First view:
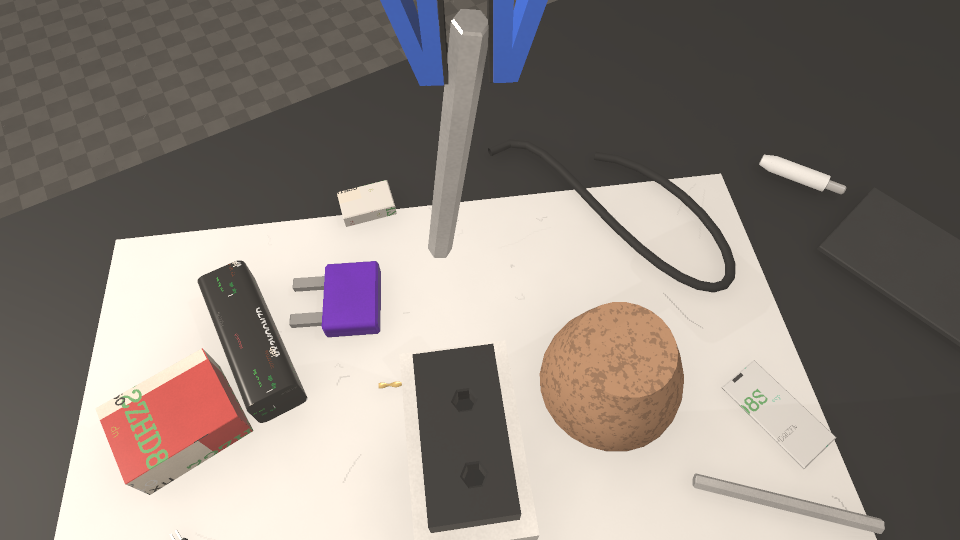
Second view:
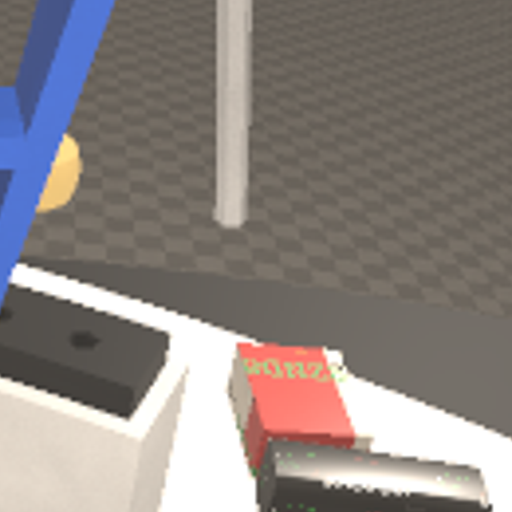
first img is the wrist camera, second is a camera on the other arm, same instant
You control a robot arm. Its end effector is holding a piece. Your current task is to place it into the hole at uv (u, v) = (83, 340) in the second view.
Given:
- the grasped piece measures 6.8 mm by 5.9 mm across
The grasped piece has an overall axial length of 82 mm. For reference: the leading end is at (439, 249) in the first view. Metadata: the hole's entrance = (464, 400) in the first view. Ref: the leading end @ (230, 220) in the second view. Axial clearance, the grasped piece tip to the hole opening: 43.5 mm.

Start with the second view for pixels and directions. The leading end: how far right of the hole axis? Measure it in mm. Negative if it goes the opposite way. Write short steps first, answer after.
Leading end at (230, 220), hole at (83, 340)
Gap along the axis ≈ 43.5 mm
Pushed straight in, it lands at (199, 374)
Its miss has a component of 120.1 px right
Scale that way ≈ 4.08 px/mm
Offset = 120.1 / 4.08 = 29.4 mm
=> 29.4
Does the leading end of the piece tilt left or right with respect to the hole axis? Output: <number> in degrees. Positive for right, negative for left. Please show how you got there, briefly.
Leading end at (230, 220)
50 mm back along its center line: (234, 16)
If it were straight, that would be at (268, 13)
The difference has a component of 34.7 px left
At about 5.06 px/mm, that's 34.7 / 5.06 = 6.9 mm
Its tail end leans asin(6.9 / 50) = 8° that way, so its leading end points right
=> 8
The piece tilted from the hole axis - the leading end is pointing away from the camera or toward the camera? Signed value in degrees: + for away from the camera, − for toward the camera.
5
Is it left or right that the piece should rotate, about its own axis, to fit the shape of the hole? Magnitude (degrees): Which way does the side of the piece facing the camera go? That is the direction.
Right, 6°
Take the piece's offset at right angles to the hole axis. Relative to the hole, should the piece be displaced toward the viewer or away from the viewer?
Away from the viewer
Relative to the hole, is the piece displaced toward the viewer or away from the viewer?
Toward the viewer
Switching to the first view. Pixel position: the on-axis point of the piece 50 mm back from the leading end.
(454, 141)
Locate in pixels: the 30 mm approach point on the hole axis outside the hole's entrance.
(461, 363)
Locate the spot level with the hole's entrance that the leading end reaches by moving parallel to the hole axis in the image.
(447, 317)
